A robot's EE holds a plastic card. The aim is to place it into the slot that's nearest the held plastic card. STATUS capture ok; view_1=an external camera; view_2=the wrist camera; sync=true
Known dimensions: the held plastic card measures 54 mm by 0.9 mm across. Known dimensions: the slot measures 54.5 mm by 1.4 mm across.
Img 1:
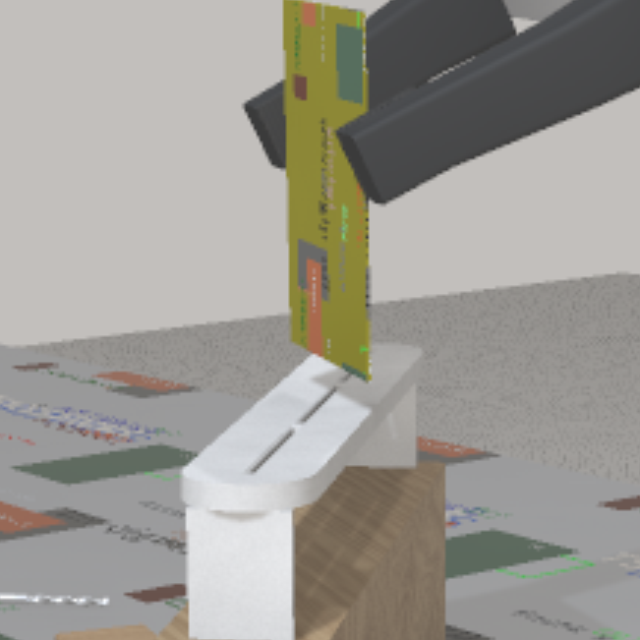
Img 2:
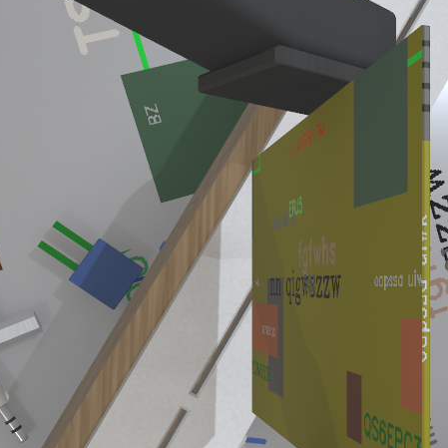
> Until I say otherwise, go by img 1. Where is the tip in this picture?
(329, 361)
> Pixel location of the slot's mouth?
(319, 402)
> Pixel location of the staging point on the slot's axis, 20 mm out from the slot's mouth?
(318, 321)
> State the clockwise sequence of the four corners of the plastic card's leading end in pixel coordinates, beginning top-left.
(292, 342), (295, 342), (369, 381), (365, 381)
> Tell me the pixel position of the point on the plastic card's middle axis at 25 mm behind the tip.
(327, 260)
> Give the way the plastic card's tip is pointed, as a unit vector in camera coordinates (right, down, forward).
[0.03, 0.97, 0.25]
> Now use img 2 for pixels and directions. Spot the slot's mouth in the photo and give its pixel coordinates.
(254, 289)
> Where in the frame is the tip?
(253, 286)
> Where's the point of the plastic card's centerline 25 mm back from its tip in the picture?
(282, 286)
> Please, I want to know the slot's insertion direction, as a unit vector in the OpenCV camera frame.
[-0.27, -0.04, 0.96]
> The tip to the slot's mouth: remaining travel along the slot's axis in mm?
10 mm
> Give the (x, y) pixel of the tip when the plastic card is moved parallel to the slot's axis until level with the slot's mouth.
(245, 284)
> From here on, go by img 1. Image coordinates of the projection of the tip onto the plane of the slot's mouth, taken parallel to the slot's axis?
(329, 402)
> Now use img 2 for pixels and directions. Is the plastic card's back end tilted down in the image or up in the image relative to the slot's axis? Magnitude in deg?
2 degrees up
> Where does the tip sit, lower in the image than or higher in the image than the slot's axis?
higher
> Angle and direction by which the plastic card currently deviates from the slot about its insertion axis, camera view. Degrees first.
30° counterclockwise
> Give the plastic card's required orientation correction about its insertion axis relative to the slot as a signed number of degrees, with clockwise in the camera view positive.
30°
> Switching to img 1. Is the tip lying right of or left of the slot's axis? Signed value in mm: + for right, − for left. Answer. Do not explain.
2
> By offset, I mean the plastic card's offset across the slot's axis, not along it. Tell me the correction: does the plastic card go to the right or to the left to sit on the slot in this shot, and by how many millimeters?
To the left, 2 millimeters
